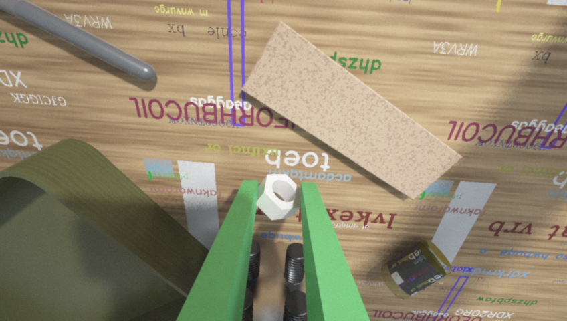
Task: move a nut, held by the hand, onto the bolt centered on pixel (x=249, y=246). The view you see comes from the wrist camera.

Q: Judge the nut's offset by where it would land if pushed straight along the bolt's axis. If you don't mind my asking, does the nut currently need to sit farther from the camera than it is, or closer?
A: closer
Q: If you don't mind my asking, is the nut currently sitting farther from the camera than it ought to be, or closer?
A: farther
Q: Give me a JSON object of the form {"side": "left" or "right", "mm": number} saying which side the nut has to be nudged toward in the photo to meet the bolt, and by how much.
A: {"side": "left", "mm": 11.9}
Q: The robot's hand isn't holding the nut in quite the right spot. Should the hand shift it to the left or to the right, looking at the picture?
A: It should shift it to the left.
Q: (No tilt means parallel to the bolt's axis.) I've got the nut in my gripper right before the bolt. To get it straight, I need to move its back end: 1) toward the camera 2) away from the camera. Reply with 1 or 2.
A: 2
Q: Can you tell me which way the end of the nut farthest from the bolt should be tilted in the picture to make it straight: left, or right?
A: Left
